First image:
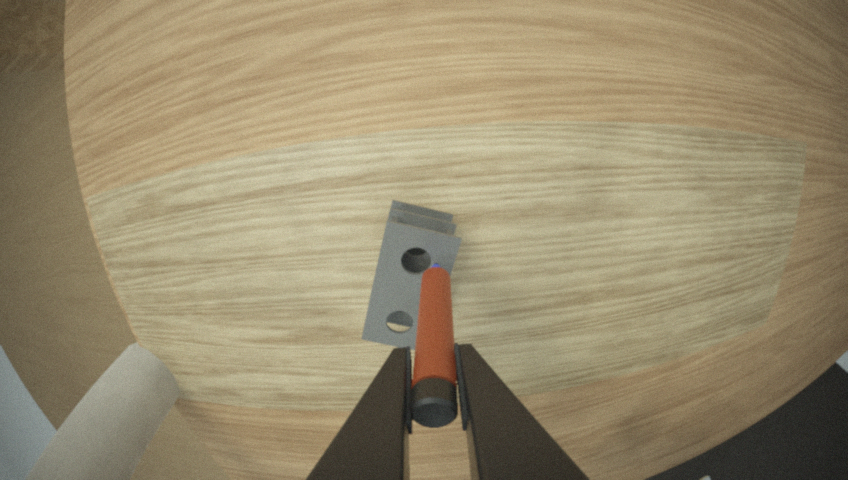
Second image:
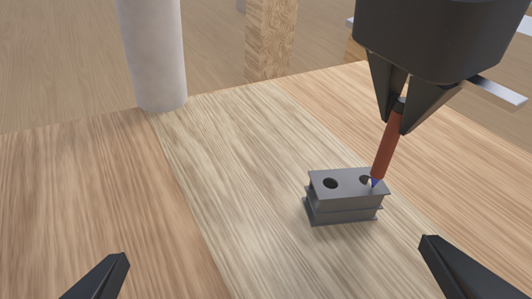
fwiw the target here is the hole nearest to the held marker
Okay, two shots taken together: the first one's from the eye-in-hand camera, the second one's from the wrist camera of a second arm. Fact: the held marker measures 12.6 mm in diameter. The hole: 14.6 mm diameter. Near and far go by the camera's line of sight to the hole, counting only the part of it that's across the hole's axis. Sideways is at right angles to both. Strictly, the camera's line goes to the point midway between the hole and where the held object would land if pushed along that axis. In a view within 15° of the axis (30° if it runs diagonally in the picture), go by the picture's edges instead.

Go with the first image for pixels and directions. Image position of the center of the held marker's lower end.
(436, 263)
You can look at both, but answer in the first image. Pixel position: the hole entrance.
(416, 261)
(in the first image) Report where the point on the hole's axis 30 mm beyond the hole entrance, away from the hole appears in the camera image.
(416, 292)
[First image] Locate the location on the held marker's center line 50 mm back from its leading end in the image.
(435, 324)
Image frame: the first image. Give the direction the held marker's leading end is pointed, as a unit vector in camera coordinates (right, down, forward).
[0.04, -0.37, 0.93]
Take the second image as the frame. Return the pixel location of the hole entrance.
(366, 180)
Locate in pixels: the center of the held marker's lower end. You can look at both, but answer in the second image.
(372, 187)
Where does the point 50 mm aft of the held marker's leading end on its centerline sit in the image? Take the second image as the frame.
(388, 144)
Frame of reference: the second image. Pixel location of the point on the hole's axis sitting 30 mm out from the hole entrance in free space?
(376, 156)
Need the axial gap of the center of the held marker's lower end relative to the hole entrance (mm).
0.2 mm
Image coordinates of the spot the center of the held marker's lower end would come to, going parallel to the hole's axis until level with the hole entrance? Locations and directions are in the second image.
(372, 187)
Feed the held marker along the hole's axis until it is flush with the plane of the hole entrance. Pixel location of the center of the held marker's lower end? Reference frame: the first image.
(436, 263)
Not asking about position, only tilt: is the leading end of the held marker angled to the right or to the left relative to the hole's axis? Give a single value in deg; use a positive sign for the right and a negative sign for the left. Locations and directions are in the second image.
3
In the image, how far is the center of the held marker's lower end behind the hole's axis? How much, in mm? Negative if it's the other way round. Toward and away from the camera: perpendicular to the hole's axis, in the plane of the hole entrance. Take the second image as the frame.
-6.6
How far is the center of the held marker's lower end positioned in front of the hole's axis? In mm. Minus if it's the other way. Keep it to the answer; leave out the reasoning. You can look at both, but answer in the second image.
6.6
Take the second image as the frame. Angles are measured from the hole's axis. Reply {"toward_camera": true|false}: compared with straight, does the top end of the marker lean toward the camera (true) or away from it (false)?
{"toward_camera": false}
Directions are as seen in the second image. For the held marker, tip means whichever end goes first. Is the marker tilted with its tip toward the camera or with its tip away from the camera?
It's tilted 2° with its tip toward the camera.
